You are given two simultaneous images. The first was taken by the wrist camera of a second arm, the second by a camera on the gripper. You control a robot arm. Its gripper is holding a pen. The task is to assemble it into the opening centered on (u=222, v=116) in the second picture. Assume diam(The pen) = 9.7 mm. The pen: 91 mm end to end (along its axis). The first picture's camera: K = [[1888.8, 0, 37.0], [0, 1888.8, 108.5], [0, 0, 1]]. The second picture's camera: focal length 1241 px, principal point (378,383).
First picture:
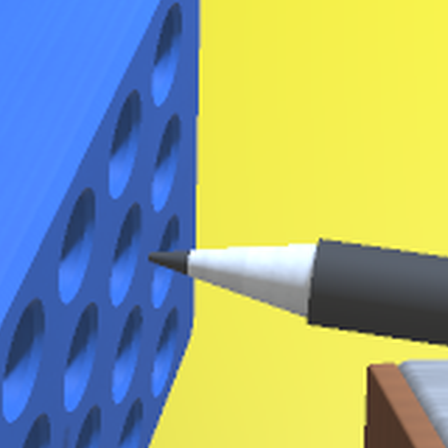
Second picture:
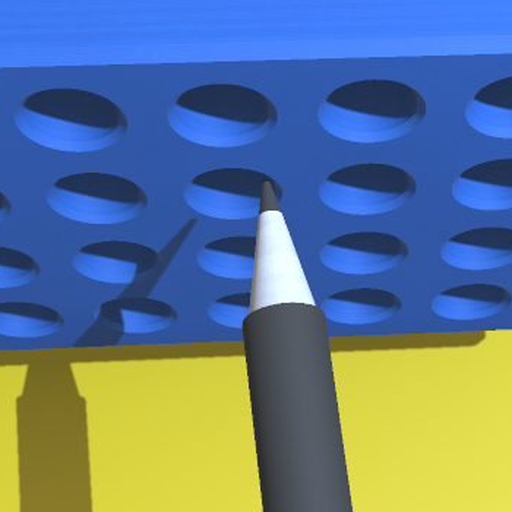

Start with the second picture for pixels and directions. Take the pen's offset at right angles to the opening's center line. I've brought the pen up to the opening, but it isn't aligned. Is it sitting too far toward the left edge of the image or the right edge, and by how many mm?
The right edge, 5 mm

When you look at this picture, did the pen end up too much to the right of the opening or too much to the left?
right

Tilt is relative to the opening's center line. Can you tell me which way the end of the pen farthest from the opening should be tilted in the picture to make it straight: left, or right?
Left

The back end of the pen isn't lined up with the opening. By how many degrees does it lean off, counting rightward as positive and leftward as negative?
+4.6°

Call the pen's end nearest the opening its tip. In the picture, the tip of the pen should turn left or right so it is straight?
right

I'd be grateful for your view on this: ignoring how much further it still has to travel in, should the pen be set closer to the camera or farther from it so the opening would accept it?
closer
